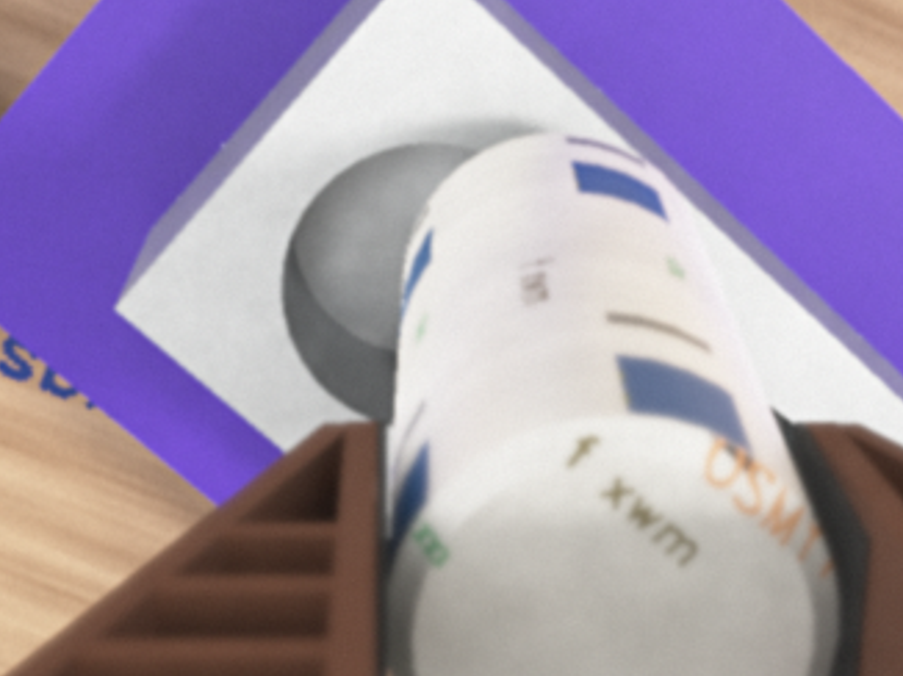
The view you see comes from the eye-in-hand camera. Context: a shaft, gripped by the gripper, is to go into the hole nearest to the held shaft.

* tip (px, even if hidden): [552, 276]
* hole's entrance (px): [428, 290]
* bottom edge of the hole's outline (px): [427, 431]
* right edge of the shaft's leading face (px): [682, 277]
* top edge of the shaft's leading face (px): [557, 148]
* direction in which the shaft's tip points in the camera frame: [0.02, -0.41, 0.91]
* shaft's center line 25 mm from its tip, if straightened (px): [572, 346]
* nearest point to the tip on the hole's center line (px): [429, 314]
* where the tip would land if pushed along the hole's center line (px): [546, 254]
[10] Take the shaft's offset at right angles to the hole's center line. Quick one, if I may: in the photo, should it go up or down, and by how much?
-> Down, 3.8 mm
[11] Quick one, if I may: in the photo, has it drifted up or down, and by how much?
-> Up, 3.8 mm
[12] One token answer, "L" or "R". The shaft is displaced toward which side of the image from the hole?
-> R
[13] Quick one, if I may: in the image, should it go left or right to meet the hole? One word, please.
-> left
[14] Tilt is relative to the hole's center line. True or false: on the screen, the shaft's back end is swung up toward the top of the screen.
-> False
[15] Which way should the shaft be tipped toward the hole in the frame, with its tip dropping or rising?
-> dropping
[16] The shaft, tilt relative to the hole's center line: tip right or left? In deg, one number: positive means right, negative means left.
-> +1.3
